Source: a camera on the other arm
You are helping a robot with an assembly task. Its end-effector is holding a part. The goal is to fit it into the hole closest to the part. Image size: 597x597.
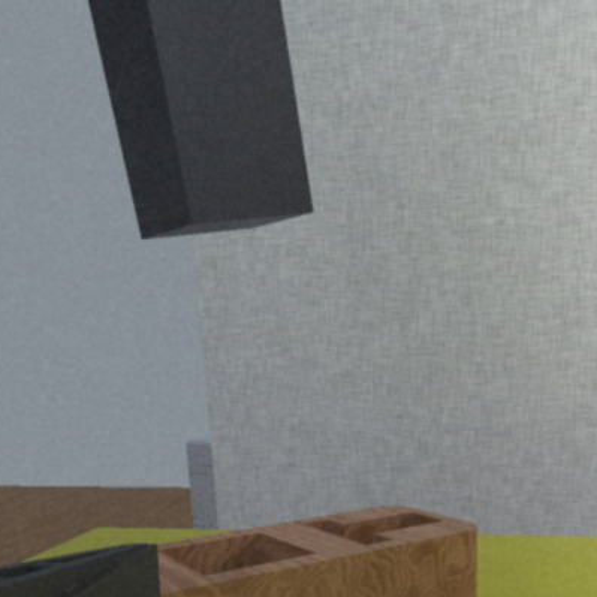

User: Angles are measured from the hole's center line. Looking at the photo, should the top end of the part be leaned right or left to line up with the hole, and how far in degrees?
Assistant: Right, 7°

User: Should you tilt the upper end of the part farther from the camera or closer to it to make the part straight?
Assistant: farther

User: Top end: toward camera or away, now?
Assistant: toward

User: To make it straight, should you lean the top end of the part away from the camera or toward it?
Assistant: away

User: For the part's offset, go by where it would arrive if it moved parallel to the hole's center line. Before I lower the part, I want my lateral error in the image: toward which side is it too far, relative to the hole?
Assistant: The right.

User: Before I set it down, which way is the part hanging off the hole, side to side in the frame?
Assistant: Right
